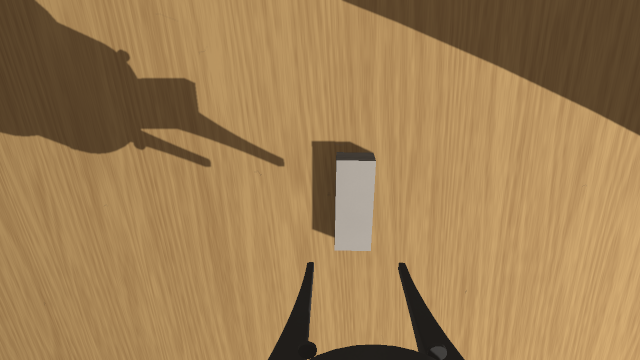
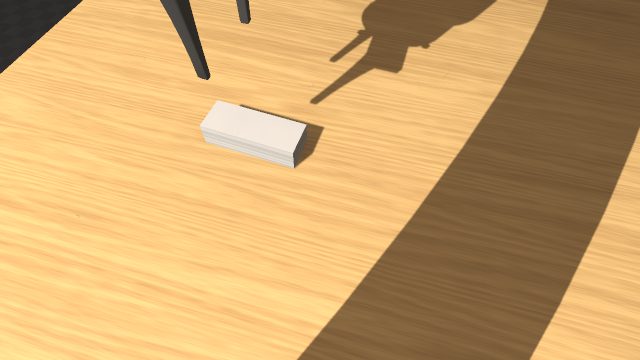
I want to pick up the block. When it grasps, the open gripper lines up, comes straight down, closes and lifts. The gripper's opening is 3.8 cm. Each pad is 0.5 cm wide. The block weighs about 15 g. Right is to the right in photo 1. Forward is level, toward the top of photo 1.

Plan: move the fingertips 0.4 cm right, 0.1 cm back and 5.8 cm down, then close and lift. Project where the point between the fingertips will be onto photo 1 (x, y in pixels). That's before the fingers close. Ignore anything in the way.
(358, 212)

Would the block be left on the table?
No
